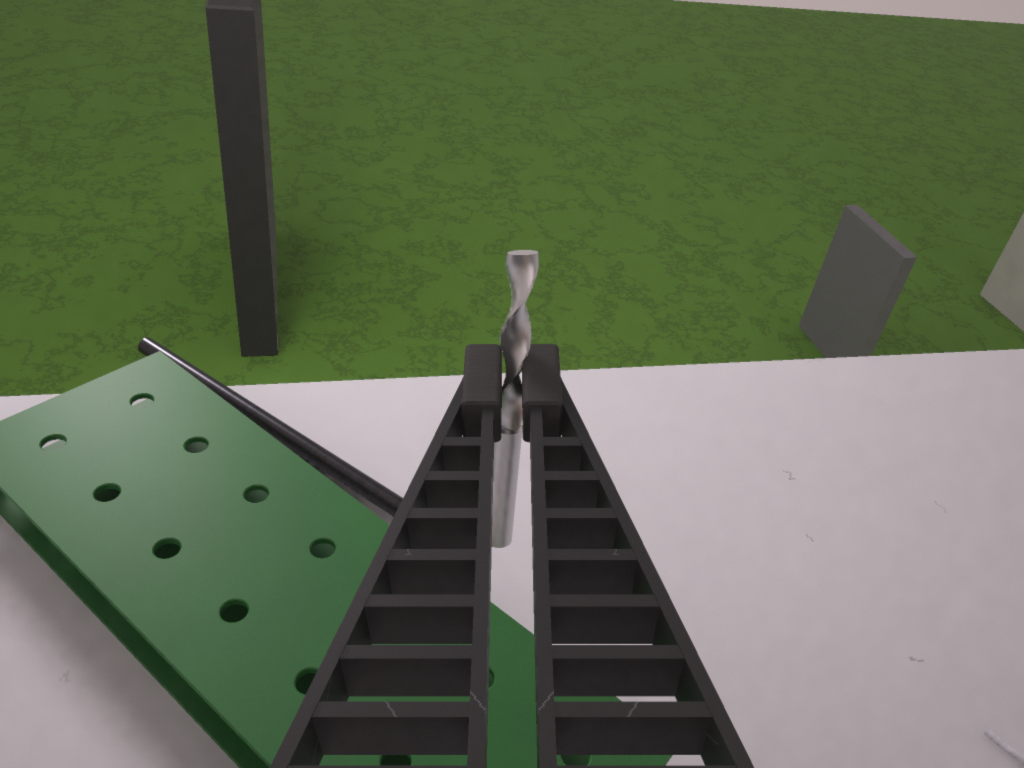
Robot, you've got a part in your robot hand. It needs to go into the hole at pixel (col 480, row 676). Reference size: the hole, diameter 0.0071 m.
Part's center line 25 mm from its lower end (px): [505, 451]
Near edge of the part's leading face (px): [496, 548]
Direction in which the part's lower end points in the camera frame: [-0.08, 0.88, 0.46]
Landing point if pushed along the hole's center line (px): [482, 640]
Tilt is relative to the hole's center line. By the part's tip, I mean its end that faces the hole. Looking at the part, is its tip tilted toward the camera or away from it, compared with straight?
toward
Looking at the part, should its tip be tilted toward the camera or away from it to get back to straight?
away
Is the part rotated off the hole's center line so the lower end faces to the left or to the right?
Right
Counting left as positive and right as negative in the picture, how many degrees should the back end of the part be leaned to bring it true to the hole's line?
-3°
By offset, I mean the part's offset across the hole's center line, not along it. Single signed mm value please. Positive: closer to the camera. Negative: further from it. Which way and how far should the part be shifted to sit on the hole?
10.8
